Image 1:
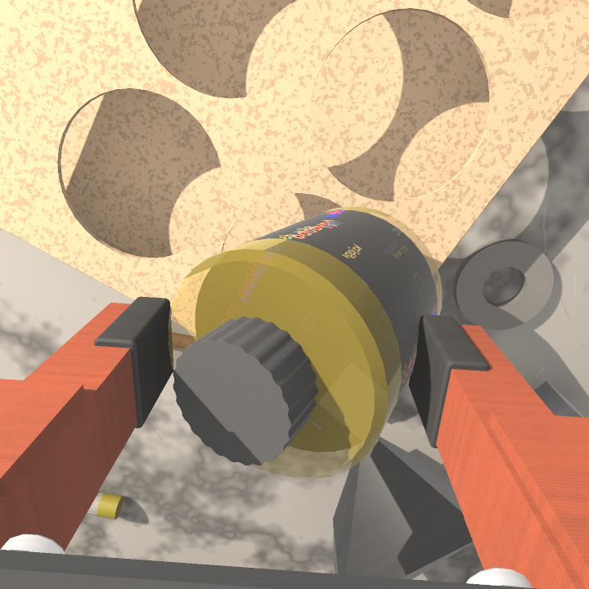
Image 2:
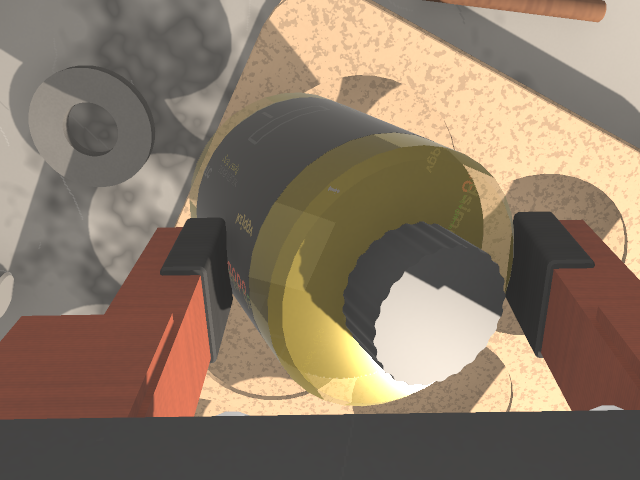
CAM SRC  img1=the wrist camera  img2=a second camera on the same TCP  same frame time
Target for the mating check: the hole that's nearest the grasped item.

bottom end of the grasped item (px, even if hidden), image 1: (357, 289)
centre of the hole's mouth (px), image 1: (297, 272)
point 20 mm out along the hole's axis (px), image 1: (295, 291)
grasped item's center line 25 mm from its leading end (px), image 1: (327, 315)
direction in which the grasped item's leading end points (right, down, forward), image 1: [0.46, -0.32, 0.83]
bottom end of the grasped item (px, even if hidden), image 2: (288, 193)
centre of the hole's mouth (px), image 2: (359, 173)
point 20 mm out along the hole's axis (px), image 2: (363, 197)
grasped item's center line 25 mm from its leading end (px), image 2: (325, 224)
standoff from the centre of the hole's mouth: 15 mm
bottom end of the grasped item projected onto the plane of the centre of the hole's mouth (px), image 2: (291, 175)
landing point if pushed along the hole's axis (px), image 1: (353, 274)

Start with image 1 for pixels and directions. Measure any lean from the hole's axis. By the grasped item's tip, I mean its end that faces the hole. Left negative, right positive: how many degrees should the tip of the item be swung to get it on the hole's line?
-25.0°

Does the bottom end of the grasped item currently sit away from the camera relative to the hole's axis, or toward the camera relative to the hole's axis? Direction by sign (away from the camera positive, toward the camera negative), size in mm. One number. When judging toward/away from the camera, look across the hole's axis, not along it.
3

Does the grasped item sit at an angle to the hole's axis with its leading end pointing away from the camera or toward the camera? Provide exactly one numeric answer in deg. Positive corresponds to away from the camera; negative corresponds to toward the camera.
3.3

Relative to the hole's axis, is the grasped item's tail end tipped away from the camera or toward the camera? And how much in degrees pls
toward, 3.3°

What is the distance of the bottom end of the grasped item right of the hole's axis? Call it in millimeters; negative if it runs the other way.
20

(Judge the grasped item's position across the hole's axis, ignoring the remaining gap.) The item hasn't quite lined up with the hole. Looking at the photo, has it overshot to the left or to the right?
It has overshot to the right.

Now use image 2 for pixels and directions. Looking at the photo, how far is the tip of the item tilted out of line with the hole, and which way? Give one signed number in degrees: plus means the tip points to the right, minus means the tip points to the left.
-25.1°

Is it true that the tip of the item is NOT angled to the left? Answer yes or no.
no
